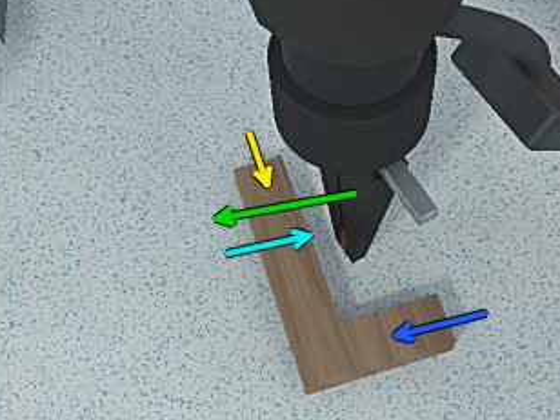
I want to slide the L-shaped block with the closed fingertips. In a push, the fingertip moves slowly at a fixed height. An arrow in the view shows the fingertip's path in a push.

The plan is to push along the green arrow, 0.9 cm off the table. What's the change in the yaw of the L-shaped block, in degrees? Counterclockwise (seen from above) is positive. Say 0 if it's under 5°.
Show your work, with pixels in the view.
The push goes from (354, 193) to (216, 218).
In the view, it goes mostly left.
The center of mass is at (322, 289).
The push's line passes above the center of mass.
Pushing left, above the center of mass, turns it counterclockwise.
Answer: 30
